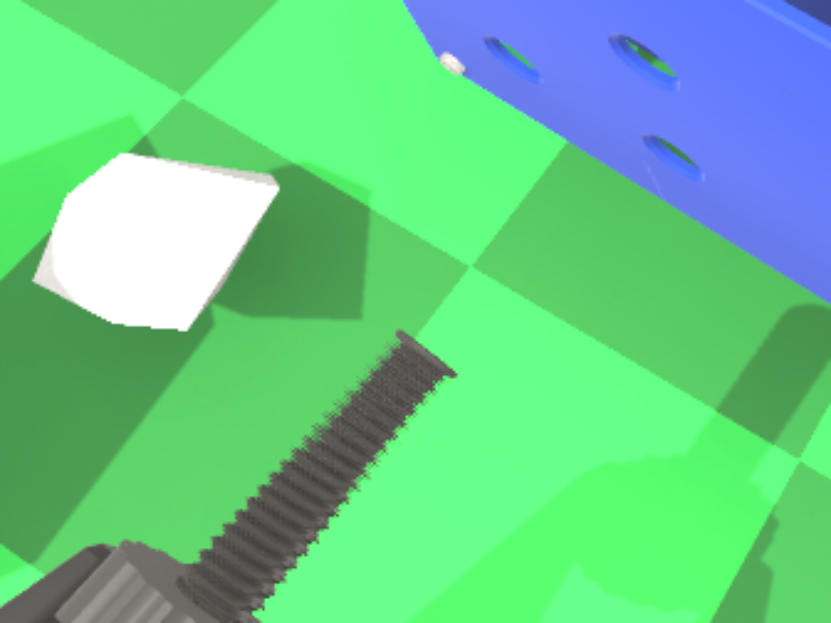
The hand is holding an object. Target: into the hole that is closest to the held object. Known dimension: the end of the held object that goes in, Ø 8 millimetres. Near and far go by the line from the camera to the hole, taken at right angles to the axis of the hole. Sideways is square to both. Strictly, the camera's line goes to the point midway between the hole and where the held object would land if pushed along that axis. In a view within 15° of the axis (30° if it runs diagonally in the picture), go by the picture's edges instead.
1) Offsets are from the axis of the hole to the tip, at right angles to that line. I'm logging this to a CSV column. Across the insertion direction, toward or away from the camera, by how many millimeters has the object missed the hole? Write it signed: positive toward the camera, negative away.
-3.3

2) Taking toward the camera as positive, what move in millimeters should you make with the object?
3.3 mm

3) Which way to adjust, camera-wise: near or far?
Near.

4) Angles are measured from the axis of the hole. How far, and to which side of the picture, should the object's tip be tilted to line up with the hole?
2° to the left

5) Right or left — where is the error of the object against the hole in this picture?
Right

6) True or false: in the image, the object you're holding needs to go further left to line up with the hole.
True
